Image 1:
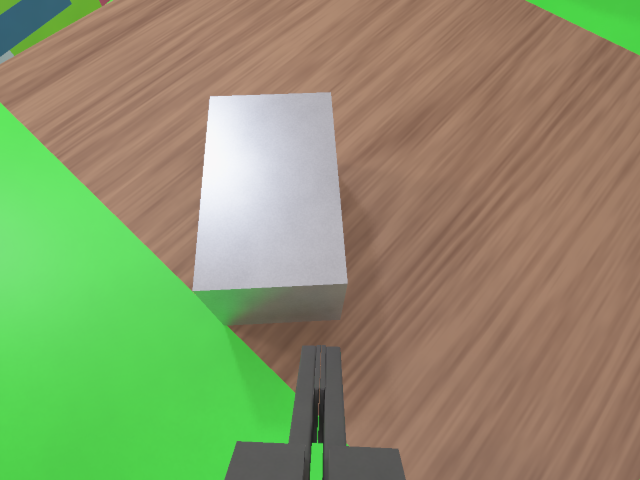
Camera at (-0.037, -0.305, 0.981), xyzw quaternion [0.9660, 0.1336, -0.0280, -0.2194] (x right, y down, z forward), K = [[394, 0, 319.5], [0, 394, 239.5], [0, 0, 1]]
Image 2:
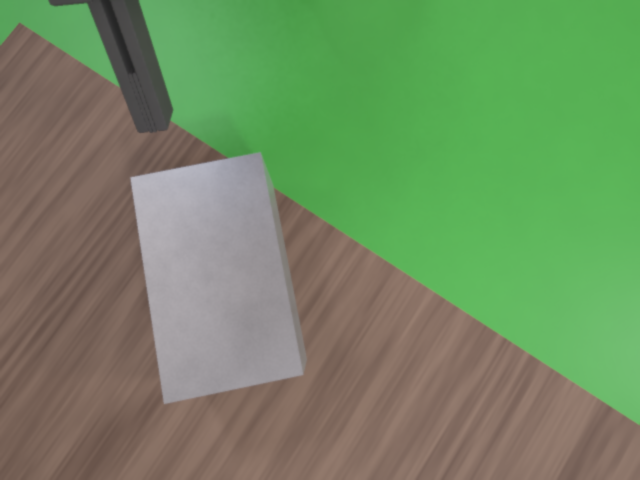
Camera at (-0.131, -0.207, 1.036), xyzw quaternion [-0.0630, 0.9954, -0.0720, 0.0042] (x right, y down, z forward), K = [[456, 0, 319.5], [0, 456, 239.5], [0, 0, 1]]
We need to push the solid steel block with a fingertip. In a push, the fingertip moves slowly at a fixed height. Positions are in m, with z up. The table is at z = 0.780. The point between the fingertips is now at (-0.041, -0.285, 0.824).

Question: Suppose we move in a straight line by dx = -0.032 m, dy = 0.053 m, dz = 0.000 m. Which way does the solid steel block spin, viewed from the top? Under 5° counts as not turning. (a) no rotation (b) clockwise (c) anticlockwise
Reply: a

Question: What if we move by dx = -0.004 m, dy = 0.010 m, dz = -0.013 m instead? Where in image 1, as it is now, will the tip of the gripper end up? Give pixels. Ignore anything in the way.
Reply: (318, 344)

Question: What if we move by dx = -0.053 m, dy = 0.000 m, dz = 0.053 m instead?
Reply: (134, 286)

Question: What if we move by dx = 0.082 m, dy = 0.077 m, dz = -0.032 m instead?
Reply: (513, 271)
